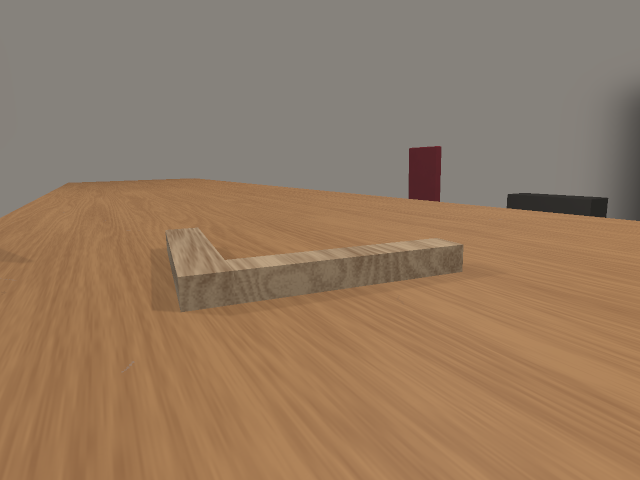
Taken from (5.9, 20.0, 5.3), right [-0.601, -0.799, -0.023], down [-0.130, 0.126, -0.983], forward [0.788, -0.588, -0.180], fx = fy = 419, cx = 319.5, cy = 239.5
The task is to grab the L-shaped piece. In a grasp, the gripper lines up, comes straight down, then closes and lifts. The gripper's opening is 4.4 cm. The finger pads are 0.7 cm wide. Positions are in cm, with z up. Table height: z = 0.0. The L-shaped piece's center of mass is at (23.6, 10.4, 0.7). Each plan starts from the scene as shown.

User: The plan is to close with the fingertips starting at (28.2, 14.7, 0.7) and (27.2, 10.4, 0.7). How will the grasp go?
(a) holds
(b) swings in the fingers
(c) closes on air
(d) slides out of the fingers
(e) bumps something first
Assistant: a

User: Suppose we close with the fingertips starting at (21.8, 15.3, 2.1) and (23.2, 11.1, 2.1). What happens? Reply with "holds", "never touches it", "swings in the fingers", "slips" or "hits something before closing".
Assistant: never touches it

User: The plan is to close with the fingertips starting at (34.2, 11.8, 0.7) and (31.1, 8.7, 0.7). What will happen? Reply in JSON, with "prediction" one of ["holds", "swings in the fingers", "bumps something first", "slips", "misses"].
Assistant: {"prediction": "slips"}

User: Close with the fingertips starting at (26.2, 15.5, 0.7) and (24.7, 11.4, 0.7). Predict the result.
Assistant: It's held firmly, and lifts cleanly.

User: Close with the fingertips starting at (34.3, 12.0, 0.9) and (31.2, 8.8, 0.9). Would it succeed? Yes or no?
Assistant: No

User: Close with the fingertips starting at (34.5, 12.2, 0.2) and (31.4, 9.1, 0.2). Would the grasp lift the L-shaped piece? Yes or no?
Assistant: No

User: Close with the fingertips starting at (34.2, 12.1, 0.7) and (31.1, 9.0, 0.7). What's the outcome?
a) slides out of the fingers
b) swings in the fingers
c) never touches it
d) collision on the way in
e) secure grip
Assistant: a

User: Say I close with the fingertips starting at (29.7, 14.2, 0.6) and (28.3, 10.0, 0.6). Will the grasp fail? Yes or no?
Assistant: No

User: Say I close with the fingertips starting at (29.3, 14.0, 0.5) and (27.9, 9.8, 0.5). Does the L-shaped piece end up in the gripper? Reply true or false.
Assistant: true

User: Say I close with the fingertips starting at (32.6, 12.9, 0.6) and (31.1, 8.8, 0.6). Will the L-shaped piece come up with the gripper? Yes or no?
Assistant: Yes
